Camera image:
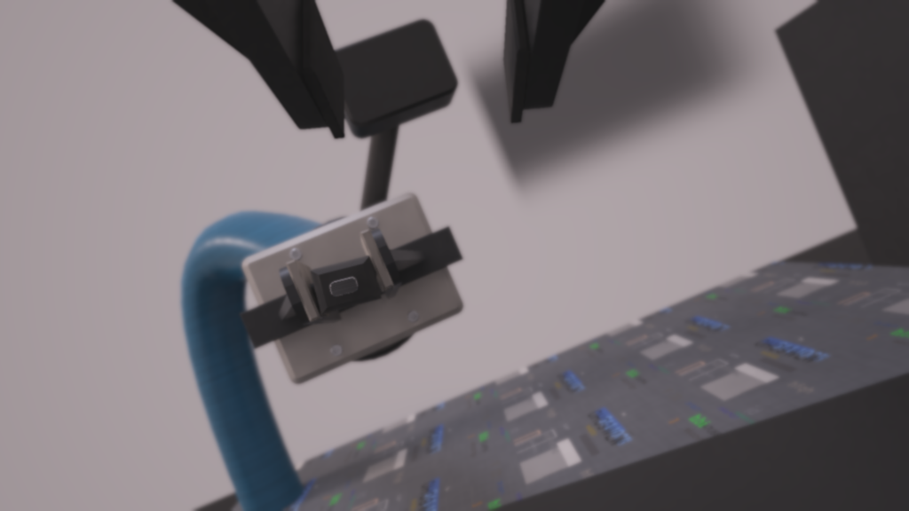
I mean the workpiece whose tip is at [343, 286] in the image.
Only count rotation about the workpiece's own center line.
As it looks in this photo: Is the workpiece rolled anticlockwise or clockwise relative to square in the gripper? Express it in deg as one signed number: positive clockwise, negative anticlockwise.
9

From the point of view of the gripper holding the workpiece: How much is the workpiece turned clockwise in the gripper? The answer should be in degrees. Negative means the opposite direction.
-9
